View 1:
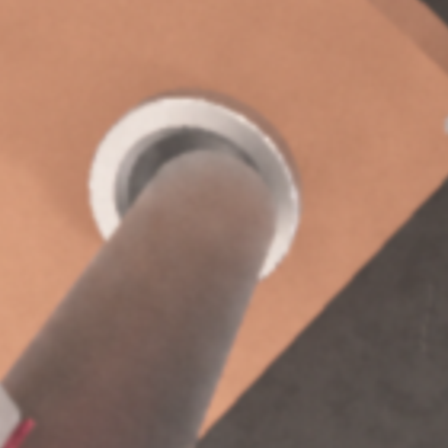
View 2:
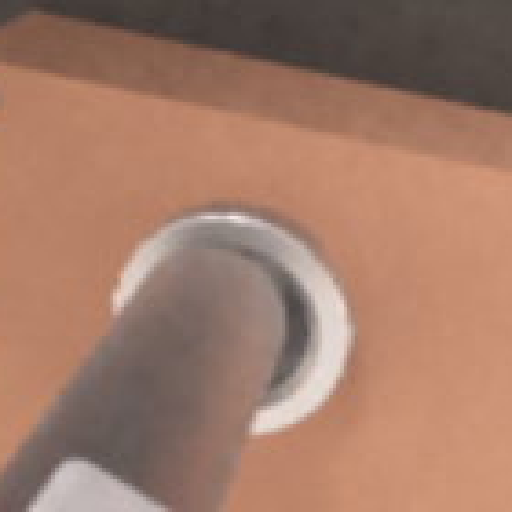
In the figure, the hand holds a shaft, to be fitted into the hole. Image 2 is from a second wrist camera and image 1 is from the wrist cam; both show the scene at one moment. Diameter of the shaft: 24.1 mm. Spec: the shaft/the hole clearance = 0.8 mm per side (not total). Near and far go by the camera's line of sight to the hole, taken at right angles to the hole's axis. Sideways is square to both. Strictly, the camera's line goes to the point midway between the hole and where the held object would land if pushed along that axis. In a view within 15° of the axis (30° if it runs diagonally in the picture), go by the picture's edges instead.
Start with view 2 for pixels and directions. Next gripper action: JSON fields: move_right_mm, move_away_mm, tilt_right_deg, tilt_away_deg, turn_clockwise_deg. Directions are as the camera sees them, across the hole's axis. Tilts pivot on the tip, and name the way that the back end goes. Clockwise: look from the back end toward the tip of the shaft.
{"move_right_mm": 3.8, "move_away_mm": 2.6, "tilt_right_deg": 1, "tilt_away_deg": 1, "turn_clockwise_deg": 0}
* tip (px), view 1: (212, 214)
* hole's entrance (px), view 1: (192, 203)
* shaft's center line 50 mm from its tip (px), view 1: (142, 341)
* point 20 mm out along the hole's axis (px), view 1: (165, 243)
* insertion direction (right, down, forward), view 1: [0.02, -0.49, 0.87]
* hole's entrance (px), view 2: (231, 331)
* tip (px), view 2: (211, 319)
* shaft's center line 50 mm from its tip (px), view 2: (133, 463)
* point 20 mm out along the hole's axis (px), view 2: (208, 382)
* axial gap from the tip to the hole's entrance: 5 mm
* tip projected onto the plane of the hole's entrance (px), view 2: (216, 308)
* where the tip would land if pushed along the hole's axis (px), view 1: (217, 205)
